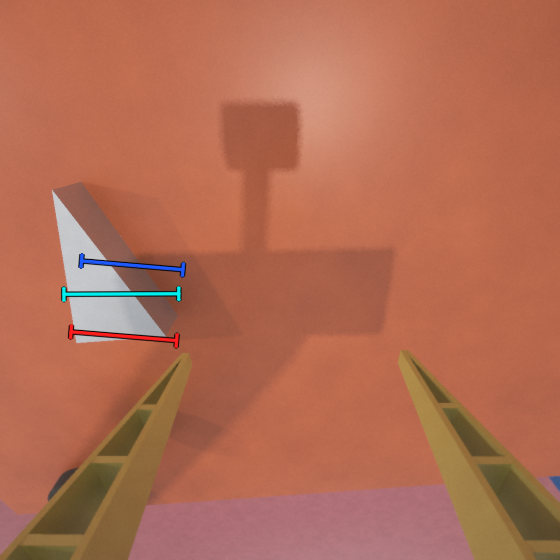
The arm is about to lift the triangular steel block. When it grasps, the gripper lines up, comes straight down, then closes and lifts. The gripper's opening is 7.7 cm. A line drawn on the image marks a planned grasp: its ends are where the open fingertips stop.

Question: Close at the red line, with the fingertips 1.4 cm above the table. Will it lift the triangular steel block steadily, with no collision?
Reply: No
